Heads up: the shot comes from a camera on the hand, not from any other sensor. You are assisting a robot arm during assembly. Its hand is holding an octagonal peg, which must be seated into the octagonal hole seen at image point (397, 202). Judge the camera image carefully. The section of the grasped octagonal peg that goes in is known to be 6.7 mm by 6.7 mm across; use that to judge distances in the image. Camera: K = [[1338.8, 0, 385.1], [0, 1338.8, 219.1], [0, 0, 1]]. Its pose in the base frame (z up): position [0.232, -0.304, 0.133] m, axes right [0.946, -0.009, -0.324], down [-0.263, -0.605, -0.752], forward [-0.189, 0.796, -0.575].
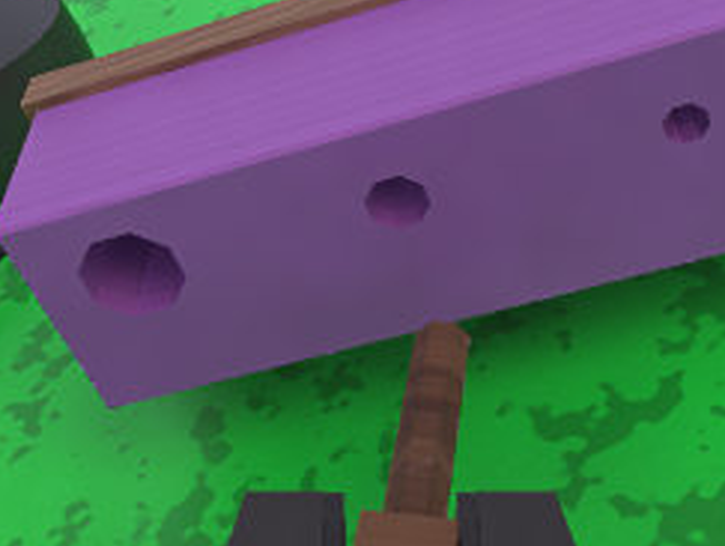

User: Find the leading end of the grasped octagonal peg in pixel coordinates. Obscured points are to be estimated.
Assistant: (442, 341)

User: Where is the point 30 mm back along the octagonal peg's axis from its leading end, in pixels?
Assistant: (415, 509)

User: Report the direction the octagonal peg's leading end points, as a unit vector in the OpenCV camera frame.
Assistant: [0.13, -0.53, 0.84]

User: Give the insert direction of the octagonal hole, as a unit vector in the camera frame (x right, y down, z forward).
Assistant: [0.00, -0.61, 0.79]

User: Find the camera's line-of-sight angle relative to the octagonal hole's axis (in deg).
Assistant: 37 degrees

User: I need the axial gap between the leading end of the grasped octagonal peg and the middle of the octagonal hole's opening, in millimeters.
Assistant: 8.8 mm

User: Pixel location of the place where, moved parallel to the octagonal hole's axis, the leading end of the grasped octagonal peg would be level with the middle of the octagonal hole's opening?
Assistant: (440, 295)

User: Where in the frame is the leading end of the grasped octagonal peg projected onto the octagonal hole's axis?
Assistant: (397, 246)

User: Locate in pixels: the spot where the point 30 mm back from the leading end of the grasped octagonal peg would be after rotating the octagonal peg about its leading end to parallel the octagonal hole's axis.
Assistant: (452, 527)

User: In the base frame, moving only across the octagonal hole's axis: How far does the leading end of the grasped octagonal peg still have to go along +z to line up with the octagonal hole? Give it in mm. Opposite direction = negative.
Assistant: 16.4

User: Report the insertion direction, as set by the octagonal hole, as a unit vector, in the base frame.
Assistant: [0.01, 1.00, 0.00]

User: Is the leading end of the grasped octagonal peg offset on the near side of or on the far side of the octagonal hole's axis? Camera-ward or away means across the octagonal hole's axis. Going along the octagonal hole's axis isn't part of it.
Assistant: far side

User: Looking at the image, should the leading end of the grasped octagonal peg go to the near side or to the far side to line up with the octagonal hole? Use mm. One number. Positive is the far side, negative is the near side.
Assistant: -15.5

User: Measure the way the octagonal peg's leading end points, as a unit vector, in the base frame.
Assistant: [0.11, 0.99, -0.12]

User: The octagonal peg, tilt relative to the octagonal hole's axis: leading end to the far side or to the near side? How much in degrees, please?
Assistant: far side, 5 degrees

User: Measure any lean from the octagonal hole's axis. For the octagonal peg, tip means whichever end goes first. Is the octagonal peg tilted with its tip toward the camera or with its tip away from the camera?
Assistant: It's tilted 5° with its tip away from the camera.

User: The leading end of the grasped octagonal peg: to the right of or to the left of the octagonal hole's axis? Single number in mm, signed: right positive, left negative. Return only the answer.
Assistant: 5.2

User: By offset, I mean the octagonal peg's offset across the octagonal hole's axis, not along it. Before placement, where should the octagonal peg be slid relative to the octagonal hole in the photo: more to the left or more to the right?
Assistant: It should be slid more to the left.

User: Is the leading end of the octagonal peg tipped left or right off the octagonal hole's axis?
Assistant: right

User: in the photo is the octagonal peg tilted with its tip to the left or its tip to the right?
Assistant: right
